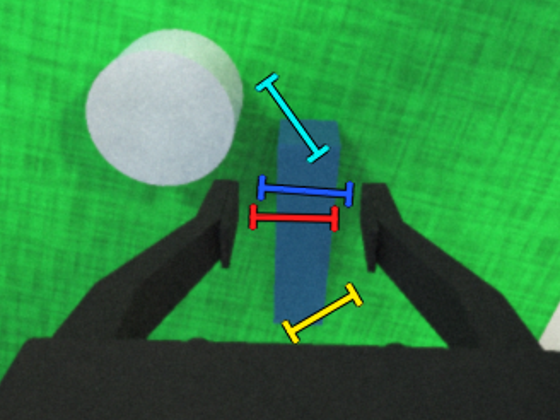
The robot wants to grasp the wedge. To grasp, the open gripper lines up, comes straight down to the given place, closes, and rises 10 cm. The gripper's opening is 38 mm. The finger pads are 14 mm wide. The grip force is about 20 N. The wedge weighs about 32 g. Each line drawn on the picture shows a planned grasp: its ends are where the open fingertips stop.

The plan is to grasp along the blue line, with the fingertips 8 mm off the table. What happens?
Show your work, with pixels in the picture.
Open fingertips: [261, 187] and [349, 194]
Way in: clear.
The fingers overlap it by 11 mm from their tips.
Width at the pads: 24 mm
Once gripped, the pads press on it head-on.
Weight: about 32 g
Center of mass: [304, 211], 10 mm horizontally from the middle of where it's gripped
The pads can hold that.
Answer: It's held firmly, and lifts cleanly.
